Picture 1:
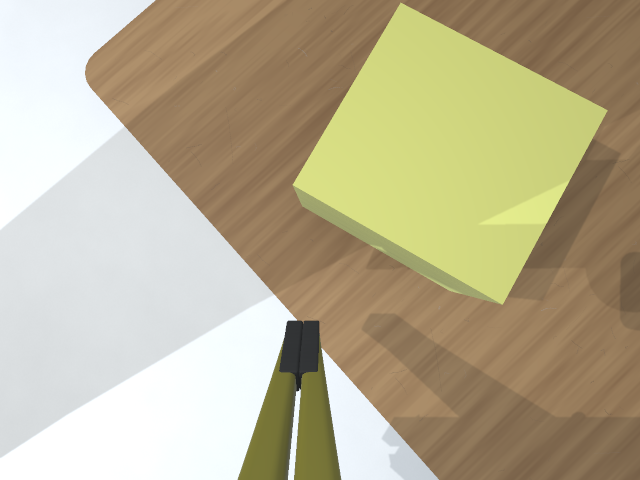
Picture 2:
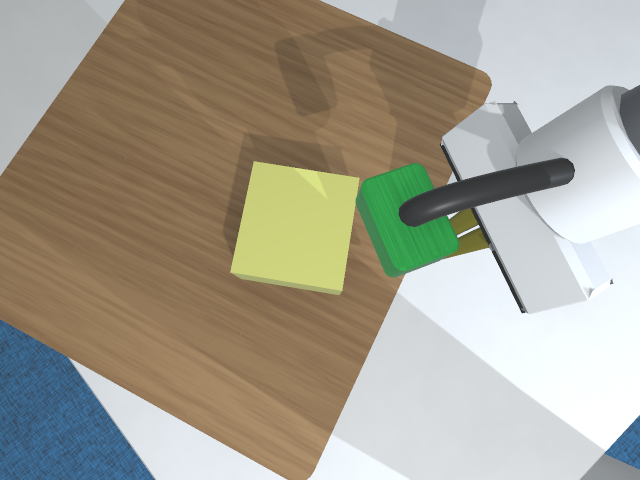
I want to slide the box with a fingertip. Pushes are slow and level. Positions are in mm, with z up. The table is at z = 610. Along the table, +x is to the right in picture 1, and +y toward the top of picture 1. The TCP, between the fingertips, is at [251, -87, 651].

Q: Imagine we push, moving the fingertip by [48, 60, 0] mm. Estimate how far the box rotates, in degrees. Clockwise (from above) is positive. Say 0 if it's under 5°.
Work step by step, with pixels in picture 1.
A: The push goes from [303, 329] to [412, 192].
In picture 1, it goes mostly up.
The center of mass is at [428, 166]. Projected to the push's height, it's at [442, 154].
The push's line passes through the center of mass.
Pushing up, through the center of mass, slides it with almost no turn.
Answer: 0
